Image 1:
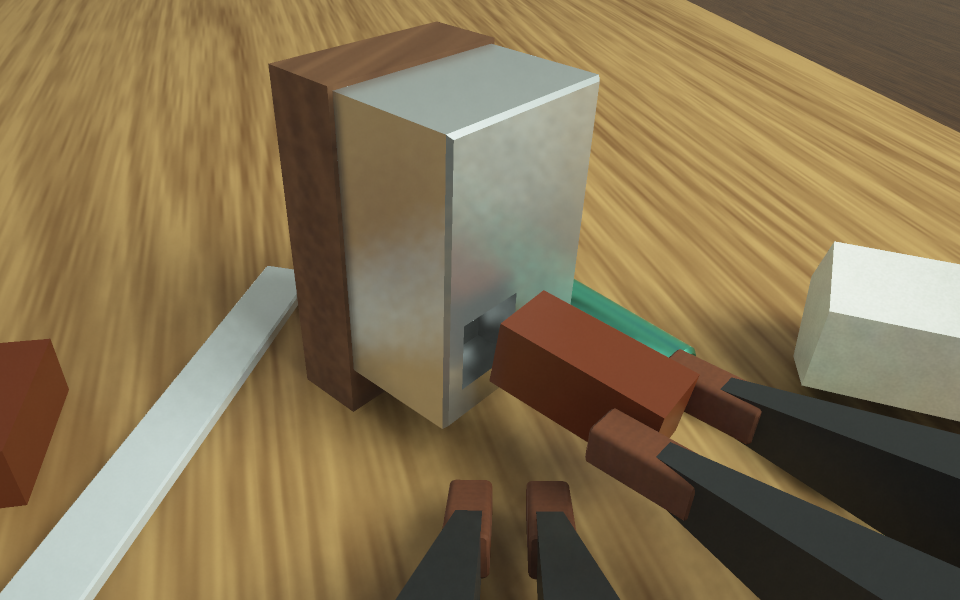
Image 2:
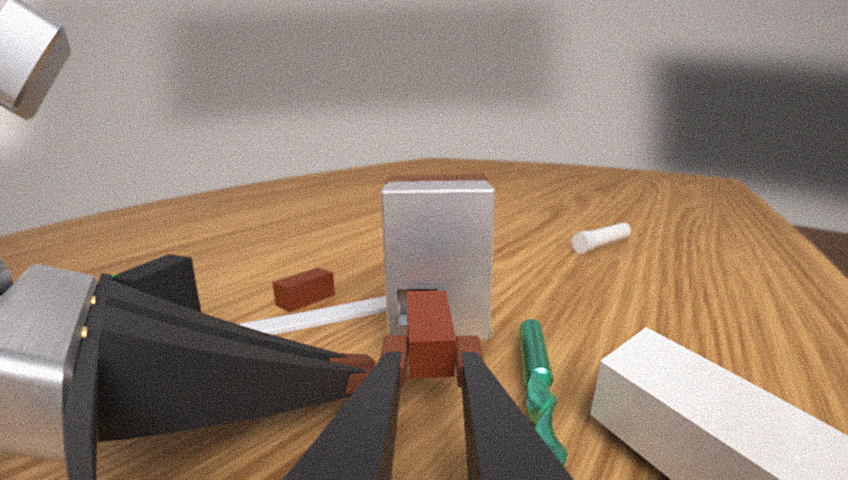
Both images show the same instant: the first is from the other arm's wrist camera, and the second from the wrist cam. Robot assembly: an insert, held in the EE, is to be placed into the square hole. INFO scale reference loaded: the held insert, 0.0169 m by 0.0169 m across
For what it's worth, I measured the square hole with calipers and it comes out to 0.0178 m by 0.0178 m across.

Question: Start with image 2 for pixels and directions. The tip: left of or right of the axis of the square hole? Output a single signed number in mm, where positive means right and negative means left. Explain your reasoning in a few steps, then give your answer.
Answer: Tip at (426, 307), square hole at (417, 307)
Gap along the axis ≈ 4.4 mm
Pushed straight in, it lands at (426, 303)
Its miss has a component of 8.8 px right
Scale that way ≈ 2.22 px/mm
Offset = 8.8 / 2.22 = 4.0 mm
Final answer: 4.0
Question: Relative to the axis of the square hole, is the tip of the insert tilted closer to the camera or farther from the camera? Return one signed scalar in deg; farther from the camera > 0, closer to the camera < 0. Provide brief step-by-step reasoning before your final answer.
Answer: If it were straight, the insert would be seen about 24° from end-on
It's seen about 30° from end-on
Its back end leans 30 - 24 = 6° farther from the camera, so its tip points closer to the camera
Final answer: -6
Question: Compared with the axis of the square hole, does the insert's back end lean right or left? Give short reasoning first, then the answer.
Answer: Tip at (426, 307)
30 mm back along its center line: (430, 346)
If it were straight, that would be at (424, 339)
The difference has a component of 6.5 px right
At about 2.64 px/mm, that's 6.5 / 2.64 = 2.5 mm
Its back end leans asin(2.5 / 30) = 5° that way, so its tip points left
Final answer: Right
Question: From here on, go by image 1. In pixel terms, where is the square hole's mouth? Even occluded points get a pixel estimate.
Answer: (489, 341)
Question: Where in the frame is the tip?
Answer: (516, 335)
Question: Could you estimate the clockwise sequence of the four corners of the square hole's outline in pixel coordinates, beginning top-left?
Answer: (464, 326), (516, 292), (511, 353), (462, 389)
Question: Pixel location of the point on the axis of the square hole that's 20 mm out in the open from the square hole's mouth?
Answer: (561, 381)
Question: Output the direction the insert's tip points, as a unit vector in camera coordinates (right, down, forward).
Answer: [-0.79, -0.45, 0.41]
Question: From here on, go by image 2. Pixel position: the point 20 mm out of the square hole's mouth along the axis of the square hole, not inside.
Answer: (415, 326)
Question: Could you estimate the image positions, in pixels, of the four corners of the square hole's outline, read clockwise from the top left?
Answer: (396, 289), (436, 288), (437, 324), (398, 324)
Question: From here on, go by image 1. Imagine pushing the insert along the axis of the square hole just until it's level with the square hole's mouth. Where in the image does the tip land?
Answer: (501, 327)
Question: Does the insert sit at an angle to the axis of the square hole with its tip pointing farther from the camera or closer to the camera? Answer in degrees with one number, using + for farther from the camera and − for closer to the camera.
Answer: -7
